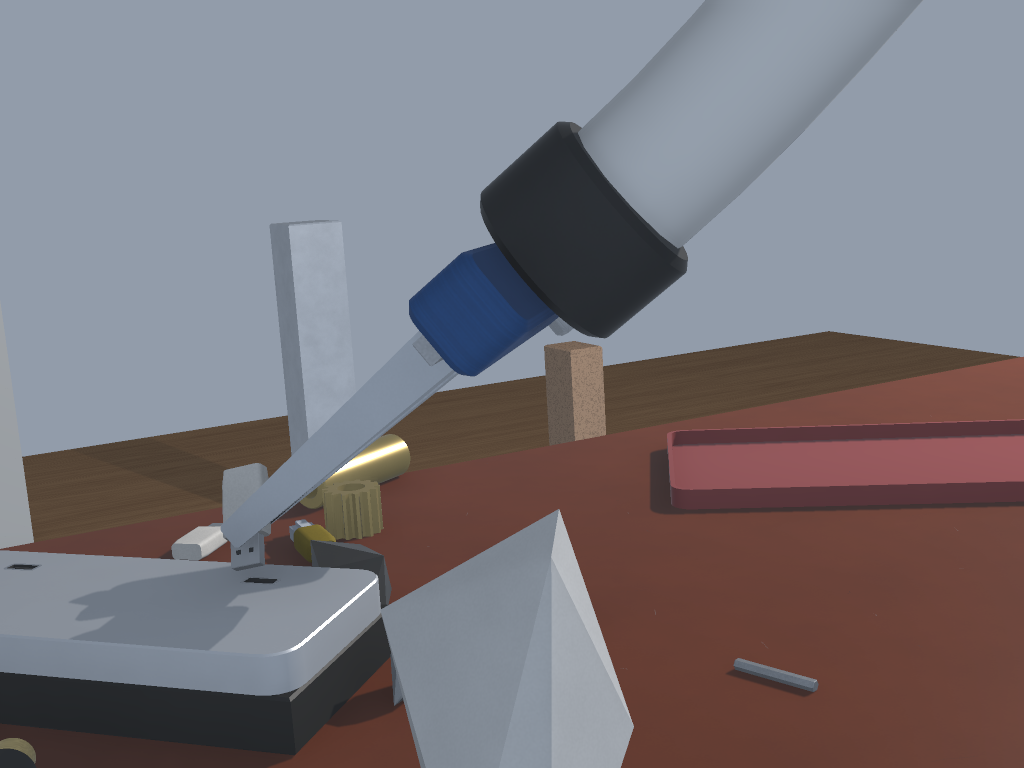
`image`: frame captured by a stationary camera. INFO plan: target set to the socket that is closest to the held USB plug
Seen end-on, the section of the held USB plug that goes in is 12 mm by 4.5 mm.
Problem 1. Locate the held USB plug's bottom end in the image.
(248, 567)
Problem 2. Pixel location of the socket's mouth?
(260, 580)
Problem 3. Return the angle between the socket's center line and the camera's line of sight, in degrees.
71 degrees
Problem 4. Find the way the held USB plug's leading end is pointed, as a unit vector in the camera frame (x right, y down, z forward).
[0.12, 0.90, -0.41]
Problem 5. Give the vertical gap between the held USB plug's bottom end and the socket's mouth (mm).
5.6 mm
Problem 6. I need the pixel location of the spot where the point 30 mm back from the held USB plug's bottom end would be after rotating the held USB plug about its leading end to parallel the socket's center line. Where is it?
(240, 490)
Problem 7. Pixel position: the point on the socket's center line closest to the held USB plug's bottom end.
(259, 566)
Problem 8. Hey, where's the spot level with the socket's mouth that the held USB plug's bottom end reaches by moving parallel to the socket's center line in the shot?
(249, 581)
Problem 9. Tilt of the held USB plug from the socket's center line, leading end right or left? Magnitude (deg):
left, 4 degrees
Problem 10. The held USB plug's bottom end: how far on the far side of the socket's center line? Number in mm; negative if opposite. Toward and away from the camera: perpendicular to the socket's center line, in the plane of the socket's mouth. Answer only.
1.3
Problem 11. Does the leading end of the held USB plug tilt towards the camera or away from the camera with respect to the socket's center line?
towards
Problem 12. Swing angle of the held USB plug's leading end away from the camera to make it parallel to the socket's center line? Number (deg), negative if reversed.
35
